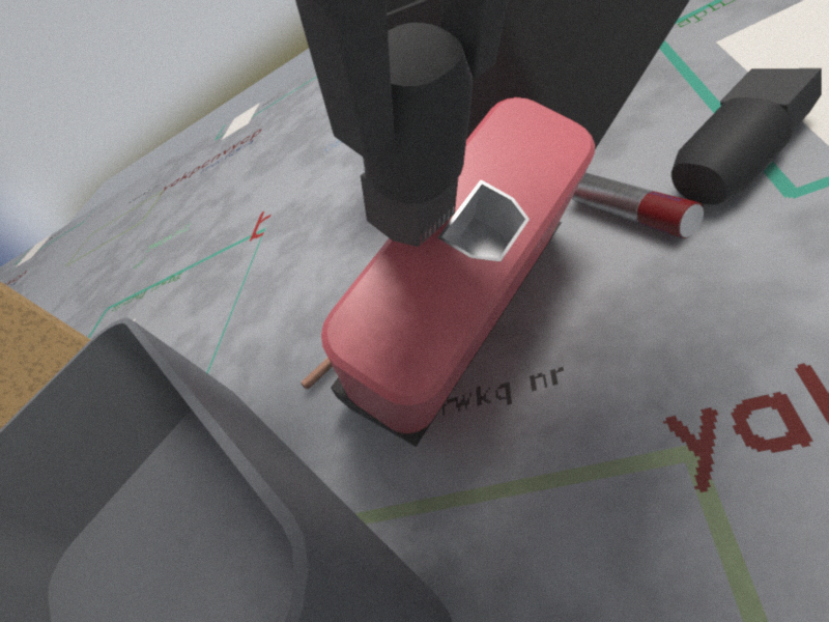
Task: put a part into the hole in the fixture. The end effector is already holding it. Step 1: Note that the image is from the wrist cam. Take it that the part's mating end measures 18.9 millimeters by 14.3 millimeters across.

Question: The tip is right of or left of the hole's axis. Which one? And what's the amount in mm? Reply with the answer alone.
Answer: 17.9 mm left
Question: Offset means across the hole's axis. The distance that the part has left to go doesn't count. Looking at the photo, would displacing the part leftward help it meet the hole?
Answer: No
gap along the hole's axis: 2.5 mm
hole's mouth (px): (487, 223)
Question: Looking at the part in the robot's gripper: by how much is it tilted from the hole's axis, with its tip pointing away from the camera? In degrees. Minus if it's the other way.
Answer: -6
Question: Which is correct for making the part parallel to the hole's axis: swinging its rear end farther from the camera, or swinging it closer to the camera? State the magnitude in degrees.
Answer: 6° closer
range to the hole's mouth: 12.7 cm
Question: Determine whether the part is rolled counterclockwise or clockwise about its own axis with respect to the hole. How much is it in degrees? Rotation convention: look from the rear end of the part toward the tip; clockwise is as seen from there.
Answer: 9° clockwise
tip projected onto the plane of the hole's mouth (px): (414, 220)
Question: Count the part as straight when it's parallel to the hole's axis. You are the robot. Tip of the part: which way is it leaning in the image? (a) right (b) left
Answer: a
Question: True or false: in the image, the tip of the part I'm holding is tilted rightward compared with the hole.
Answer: True
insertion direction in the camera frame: [-0.02, 0.37, 0.93]
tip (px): (414, 214)
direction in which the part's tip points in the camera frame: [0.00, 0.47, 0.88]
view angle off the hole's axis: 33°
